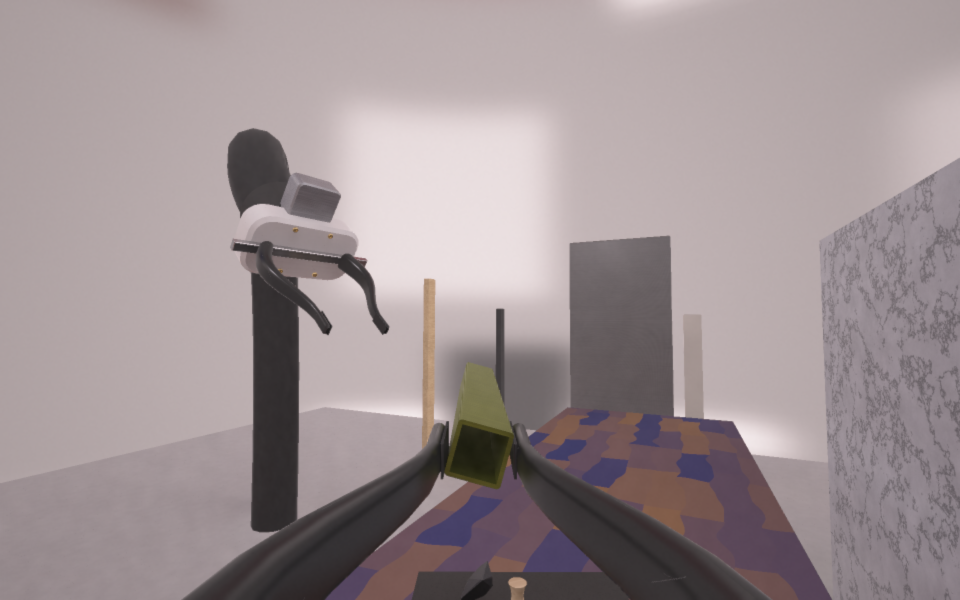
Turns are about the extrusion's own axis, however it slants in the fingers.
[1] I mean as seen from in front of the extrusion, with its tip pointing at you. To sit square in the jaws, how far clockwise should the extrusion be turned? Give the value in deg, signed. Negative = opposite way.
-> 15.2

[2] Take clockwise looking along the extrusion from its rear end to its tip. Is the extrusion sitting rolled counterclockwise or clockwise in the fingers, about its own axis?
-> clockwise

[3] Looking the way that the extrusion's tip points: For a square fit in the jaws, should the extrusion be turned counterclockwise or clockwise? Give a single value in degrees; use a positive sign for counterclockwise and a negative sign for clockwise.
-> 15.2
